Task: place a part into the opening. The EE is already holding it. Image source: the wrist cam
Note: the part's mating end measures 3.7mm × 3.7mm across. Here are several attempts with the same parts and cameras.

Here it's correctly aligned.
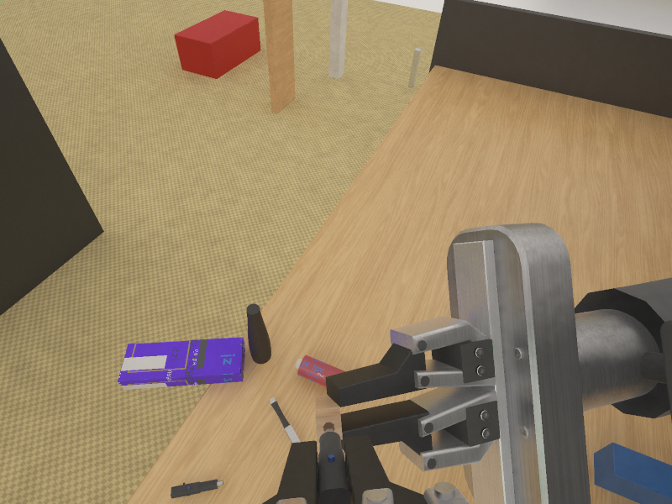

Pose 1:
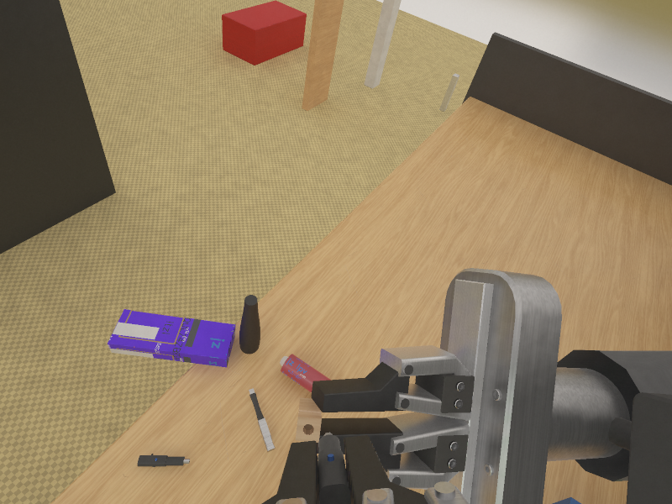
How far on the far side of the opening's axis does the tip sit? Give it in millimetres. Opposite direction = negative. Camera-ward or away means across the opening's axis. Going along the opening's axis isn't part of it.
-3

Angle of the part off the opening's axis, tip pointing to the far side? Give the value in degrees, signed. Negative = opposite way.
3

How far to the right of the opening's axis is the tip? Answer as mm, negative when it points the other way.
8

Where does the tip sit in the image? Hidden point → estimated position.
(328, 437)

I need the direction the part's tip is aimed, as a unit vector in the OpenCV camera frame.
[-0.06, 0.07, 1.00]

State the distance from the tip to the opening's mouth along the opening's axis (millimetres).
15 mm

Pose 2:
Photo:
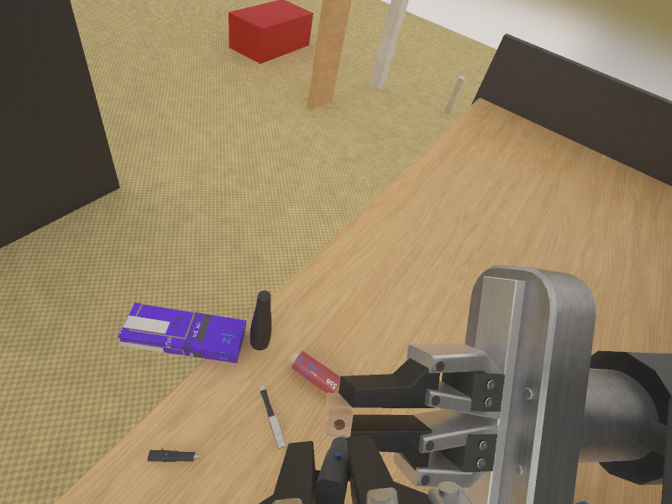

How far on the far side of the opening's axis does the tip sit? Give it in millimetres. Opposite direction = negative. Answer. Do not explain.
1

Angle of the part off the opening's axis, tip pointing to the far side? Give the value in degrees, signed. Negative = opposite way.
7

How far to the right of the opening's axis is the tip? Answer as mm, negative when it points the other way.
0

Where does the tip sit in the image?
(343, 440)

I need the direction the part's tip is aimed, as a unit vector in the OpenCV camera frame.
[0.10, 0.12, 0.99]

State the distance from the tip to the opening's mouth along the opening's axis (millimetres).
11 mm

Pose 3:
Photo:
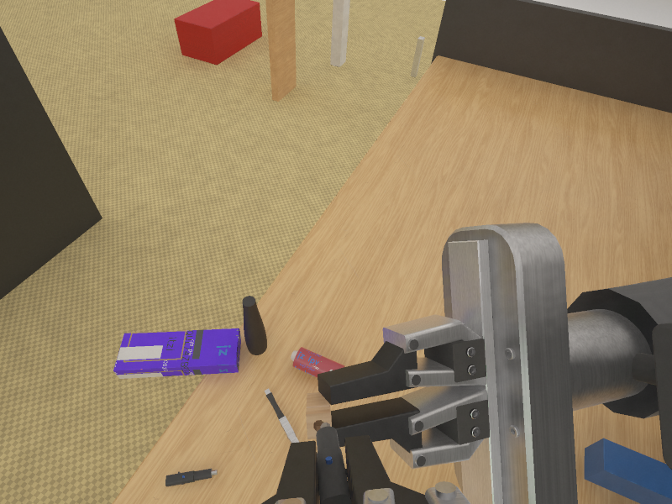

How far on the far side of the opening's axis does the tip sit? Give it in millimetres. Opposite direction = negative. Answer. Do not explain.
-2

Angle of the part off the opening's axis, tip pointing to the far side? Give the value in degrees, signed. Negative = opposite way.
-4

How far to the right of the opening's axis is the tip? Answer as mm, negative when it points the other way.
2

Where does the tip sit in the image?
(325, 427)

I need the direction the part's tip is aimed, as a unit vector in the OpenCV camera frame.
[-0.10, -0.08, 0.99]

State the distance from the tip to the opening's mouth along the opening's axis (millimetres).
6 mm

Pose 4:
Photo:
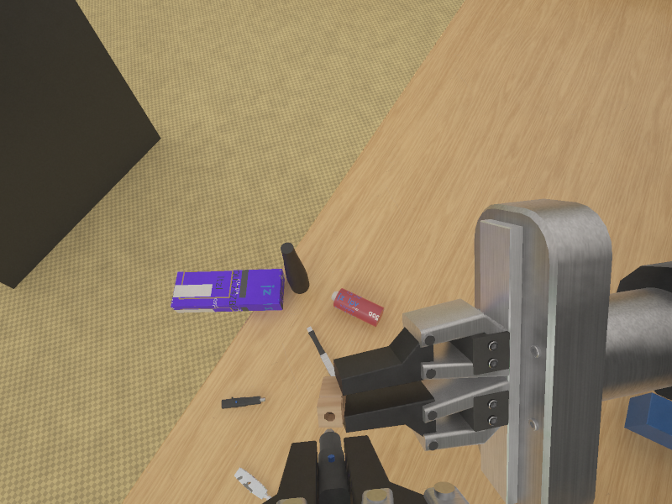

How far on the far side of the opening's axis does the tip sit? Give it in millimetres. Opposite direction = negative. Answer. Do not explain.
-1

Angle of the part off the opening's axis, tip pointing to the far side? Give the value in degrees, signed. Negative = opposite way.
15

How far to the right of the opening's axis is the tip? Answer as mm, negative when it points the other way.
1

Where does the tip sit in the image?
(329, 433)

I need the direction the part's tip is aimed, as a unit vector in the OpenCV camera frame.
[-0.05, 0.01, 1.00]

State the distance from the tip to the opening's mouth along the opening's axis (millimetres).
11 mm

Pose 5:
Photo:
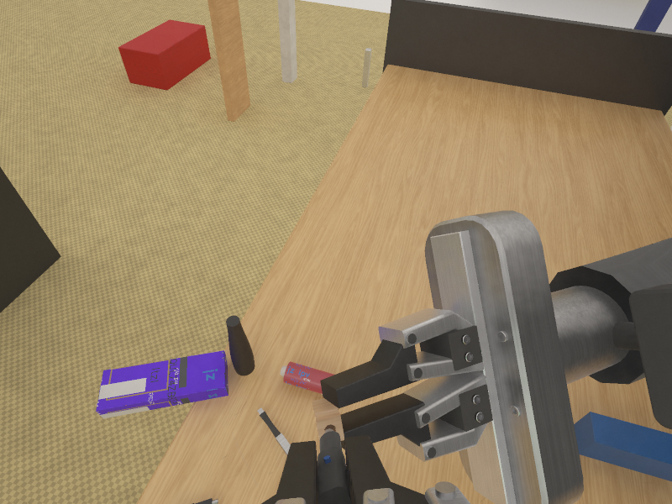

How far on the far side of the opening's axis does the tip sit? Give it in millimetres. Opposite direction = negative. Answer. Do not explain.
-1

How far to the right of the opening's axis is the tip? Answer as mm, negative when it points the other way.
-1

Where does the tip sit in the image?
(329, 433)

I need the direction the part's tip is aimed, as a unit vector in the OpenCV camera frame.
[-0.05, 0.01, 1.00]

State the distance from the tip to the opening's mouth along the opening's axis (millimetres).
5 mm

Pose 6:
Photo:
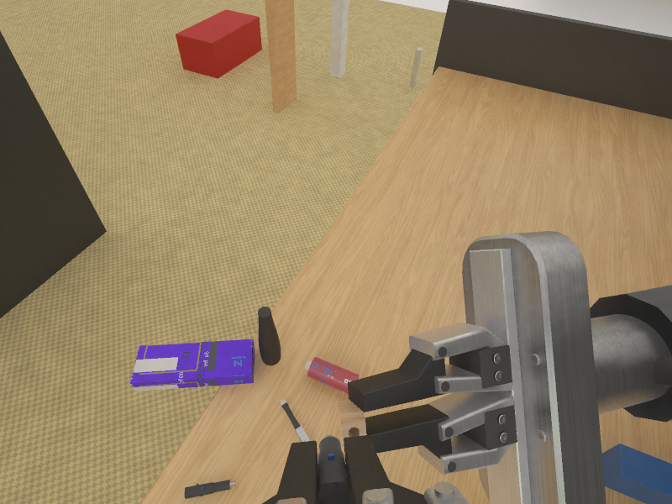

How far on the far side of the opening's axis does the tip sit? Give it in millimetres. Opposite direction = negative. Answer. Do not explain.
-3

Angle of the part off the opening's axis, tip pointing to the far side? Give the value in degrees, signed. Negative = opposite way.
5

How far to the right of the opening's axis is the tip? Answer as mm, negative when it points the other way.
-10

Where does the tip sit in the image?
(329, 439)

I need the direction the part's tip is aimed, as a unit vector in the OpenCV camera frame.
[-0.05, 0.10, 0.99]

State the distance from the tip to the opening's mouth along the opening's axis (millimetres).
9 mm

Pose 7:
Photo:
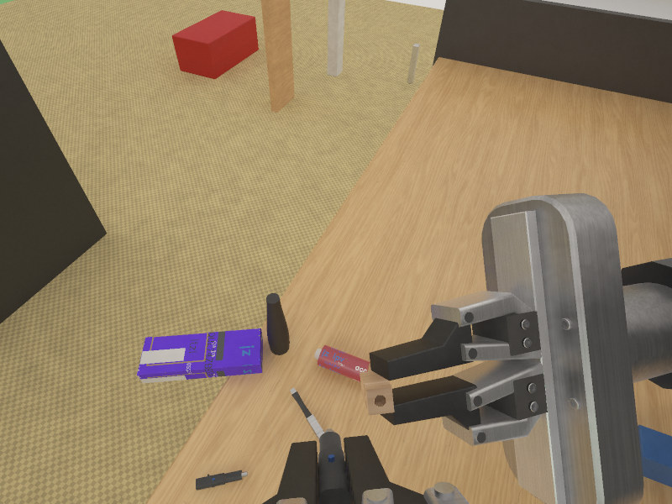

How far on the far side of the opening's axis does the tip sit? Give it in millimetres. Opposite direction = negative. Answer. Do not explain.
7

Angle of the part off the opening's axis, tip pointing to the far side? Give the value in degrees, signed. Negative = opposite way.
0

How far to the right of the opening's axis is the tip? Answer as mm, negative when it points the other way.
-21

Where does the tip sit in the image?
(329, 433)

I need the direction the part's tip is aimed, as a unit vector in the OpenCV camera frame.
[-0.05, 0.01, 1.00]

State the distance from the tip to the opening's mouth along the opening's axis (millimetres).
0 mm
